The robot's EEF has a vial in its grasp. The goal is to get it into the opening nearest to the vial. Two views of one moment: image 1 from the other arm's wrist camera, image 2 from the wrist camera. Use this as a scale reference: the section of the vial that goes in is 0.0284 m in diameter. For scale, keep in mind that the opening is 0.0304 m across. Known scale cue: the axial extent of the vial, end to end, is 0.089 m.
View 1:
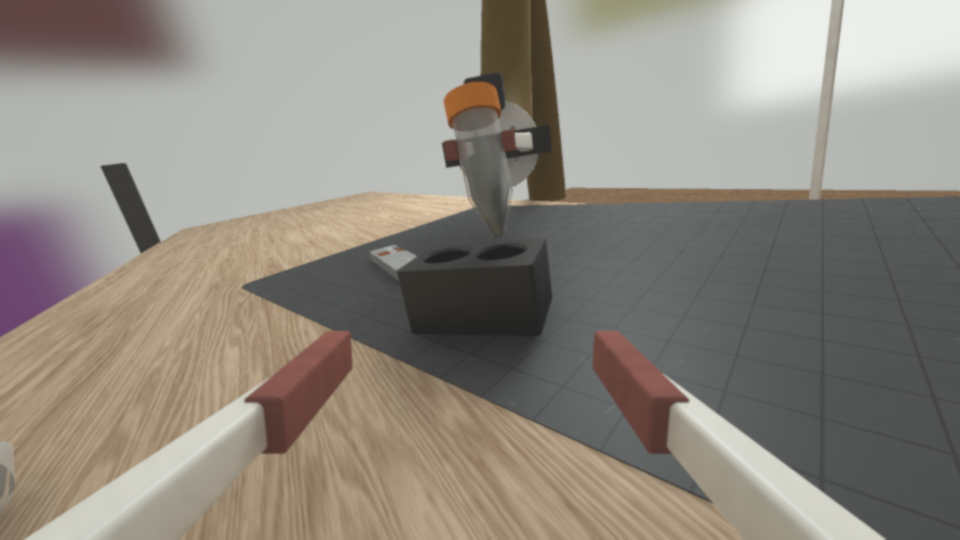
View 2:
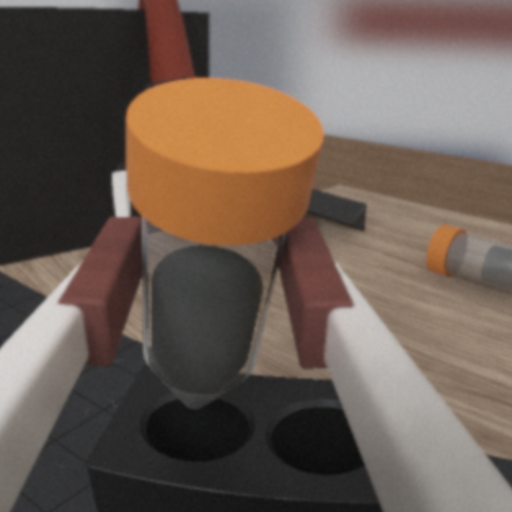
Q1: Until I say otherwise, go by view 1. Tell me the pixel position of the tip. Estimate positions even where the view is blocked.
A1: (499, 235)

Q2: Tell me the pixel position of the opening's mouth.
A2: (500, 251)

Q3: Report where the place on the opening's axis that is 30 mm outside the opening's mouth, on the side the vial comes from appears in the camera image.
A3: (493, 203)

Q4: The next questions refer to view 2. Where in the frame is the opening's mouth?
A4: (197, 422)

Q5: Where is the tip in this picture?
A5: (194, 398)

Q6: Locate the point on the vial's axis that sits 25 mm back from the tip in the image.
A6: (200, 348)

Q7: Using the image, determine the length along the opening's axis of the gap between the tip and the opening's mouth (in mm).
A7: 9.9 mm

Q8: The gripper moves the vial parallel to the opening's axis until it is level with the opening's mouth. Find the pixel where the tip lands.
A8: (195, 423)

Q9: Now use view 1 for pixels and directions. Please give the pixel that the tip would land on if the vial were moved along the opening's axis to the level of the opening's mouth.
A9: (501, 251)

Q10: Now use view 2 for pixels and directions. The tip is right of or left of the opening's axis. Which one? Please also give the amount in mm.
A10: Left, 0.5 mm

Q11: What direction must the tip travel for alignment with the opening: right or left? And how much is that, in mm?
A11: Right, 0.5 mm

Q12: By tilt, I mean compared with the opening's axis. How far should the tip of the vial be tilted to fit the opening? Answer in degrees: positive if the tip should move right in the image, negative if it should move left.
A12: +4°

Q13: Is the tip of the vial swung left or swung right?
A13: It's swung left.

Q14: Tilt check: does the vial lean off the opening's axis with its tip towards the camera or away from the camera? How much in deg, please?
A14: Away, 20 deg
